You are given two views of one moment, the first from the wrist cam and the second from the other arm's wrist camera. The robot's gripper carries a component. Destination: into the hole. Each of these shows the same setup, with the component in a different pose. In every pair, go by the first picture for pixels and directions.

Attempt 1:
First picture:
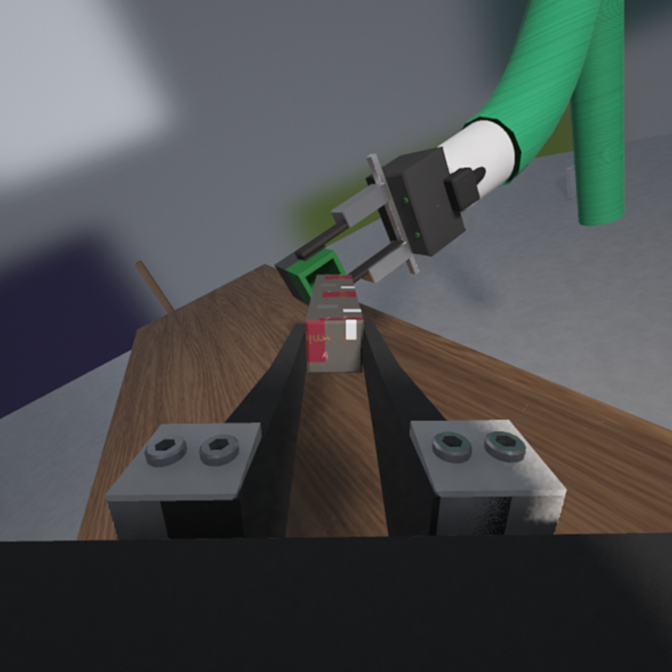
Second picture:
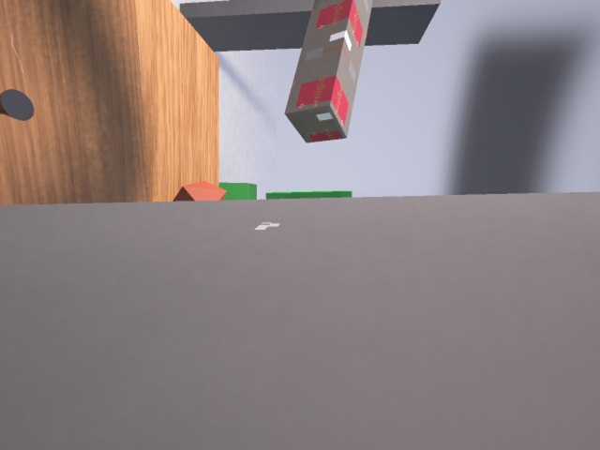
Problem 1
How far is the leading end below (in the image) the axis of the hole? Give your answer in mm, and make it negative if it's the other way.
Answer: 4.3
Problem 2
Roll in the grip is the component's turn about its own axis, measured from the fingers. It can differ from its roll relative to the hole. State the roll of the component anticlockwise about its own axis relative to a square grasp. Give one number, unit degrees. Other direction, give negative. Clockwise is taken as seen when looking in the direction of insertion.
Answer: 0
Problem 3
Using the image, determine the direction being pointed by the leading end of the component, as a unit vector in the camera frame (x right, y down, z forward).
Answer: [-0.01, -0.34, 0.94]

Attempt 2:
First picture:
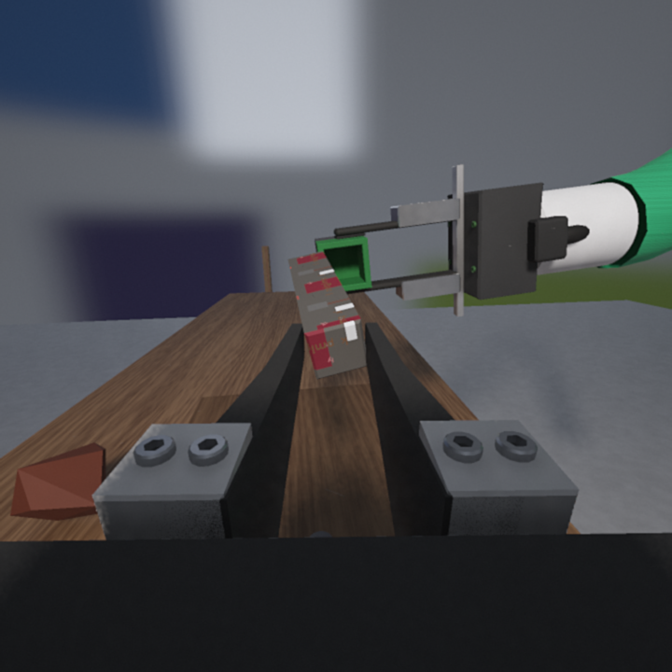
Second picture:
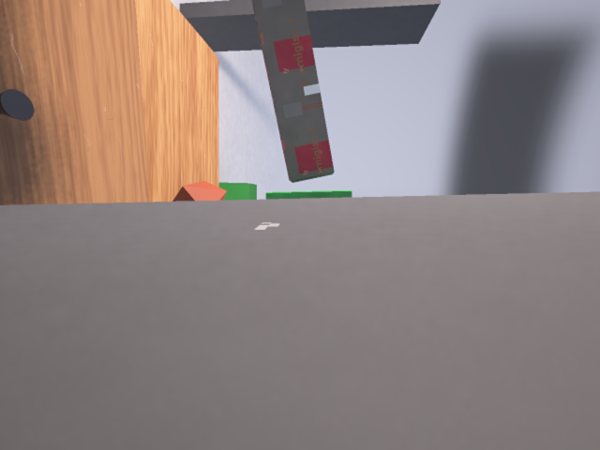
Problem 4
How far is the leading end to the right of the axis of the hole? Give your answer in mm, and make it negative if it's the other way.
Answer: -27.0
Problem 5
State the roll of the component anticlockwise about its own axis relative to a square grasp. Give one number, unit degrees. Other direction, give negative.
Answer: 10
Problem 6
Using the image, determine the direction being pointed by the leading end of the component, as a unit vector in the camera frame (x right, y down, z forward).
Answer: [-0.18, -0.47, 0.86]

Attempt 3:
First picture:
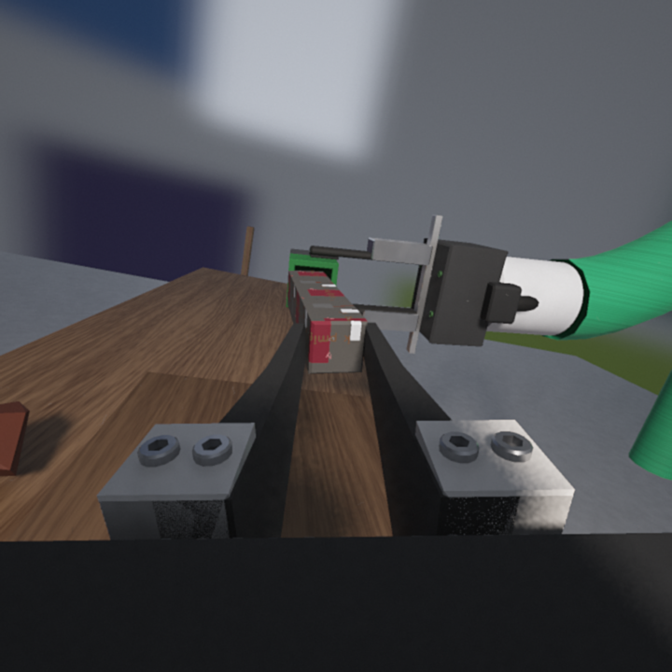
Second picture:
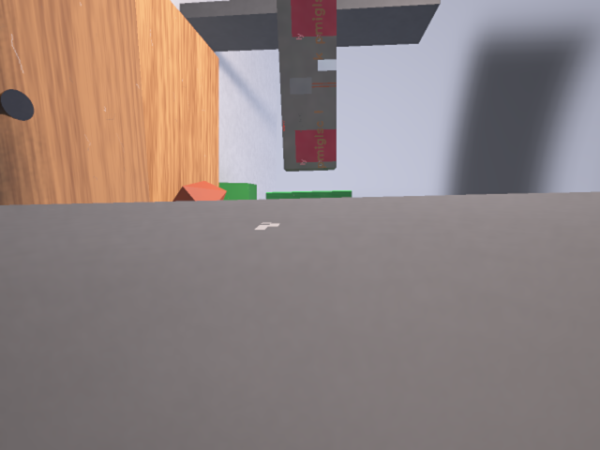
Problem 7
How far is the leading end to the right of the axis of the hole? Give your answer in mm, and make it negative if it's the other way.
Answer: -5.8
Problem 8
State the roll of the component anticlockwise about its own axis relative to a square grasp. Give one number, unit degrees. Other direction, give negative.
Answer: -5
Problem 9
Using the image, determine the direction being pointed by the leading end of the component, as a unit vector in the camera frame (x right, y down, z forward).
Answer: [-0.21, -0.36, 0.91]

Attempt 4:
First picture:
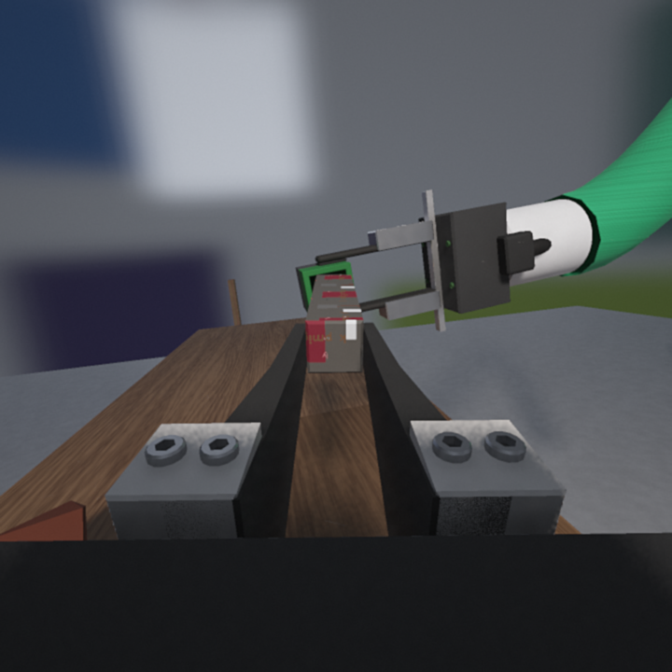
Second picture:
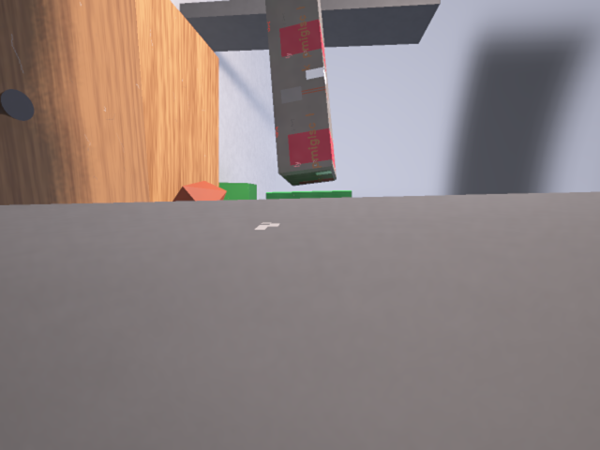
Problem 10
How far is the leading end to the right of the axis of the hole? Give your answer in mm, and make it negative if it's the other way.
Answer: 1.2
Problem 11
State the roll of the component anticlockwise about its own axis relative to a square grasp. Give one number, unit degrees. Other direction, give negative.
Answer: 0
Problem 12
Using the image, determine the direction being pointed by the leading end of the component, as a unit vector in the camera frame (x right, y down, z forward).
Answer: [-0.01, -0.34, 0.94]

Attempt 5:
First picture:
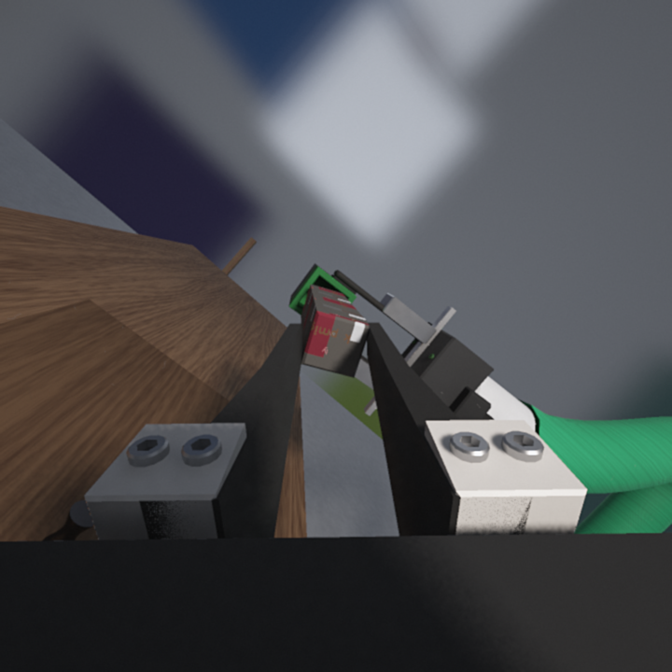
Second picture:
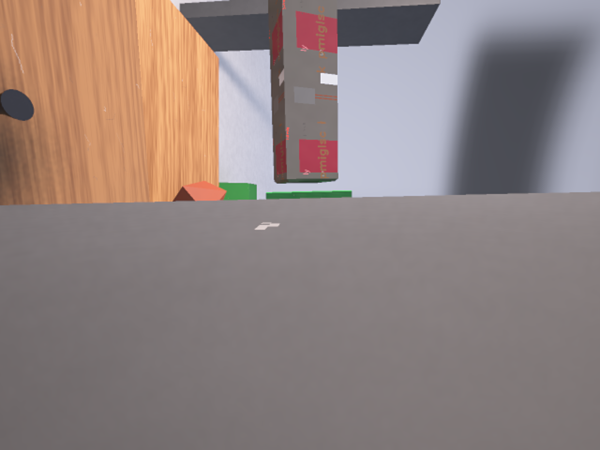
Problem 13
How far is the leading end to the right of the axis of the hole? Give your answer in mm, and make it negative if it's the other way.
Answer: -1.3
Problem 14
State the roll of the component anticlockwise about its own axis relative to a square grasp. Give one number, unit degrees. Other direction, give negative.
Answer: -18
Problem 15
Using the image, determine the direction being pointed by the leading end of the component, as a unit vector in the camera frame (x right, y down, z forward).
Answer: [-0.10, -0.24, 0.96]
